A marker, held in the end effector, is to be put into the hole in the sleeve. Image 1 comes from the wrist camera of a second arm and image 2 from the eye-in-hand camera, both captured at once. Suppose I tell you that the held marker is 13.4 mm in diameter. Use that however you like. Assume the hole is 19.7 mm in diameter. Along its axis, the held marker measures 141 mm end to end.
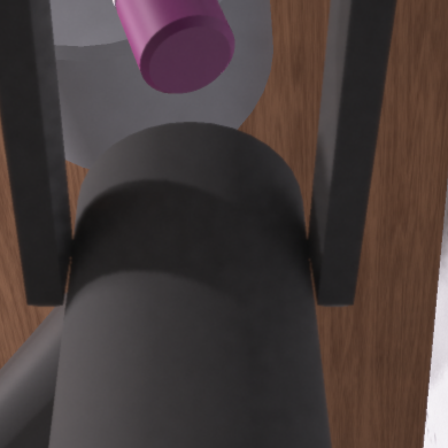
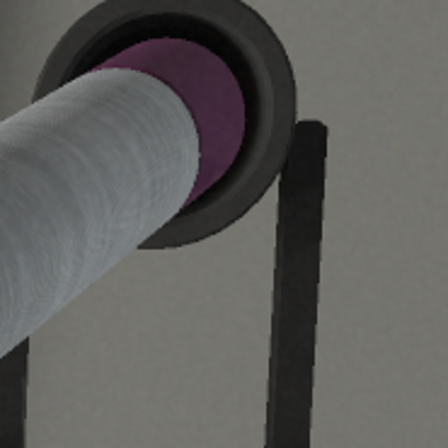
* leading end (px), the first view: [190, 61]
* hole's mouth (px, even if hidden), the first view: [190, 212]
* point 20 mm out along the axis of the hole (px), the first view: [190, 107]
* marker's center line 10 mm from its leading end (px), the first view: [168, 11]
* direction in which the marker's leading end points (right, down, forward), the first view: [0.30, 0.83, -0.48]
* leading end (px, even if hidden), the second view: [167, 118]
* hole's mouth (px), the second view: [160, 118]
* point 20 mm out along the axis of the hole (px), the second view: [164, 119]
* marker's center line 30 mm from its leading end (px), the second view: [44, 203]
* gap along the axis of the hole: 30.7 mm
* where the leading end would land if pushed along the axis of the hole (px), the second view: [160, 116]
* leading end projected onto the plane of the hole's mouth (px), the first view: [189, 214]
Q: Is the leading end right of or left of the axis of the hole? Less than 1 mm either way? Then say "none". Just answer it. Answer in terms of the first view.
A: none
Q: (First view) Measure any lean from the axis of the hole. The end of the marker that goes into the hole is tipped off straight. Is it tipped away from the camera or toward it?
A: away
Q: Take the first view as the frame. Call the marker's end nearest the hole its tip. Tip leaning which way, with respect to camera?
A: Away from the camera.
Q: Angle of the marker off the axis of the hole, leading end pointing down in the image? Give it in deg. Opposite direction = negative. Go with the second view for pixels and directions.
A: -11
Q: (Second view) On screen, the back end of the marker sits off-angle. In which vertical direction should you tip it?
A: Up
